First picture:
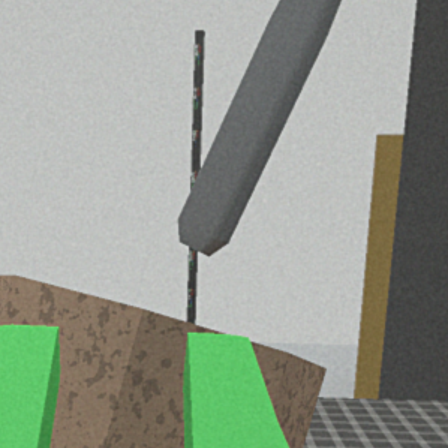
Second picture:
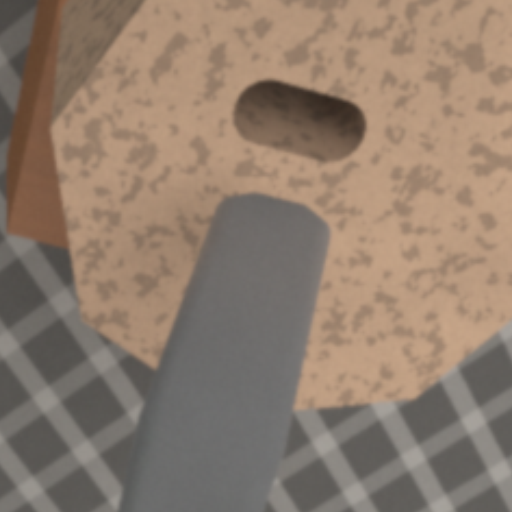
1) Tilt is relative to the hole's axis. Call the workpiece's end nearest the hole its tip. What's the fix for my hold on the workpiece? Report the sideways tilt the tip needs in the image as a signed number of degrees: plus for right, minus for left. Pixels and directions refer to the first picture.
9°
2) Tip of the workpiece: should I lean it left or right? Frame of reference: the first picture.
Right.
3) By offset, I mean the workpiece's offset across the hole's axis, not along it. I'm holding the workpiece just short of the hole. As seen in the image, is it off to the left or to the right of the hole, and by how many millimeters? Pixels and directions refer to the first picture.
To the right, 5 mm
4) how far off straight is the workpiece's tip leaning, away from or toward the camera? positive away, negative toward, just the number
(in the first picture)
+10°
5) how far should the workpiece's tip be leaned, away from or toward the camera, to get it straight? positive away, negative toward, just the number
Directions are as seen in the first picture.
-10°
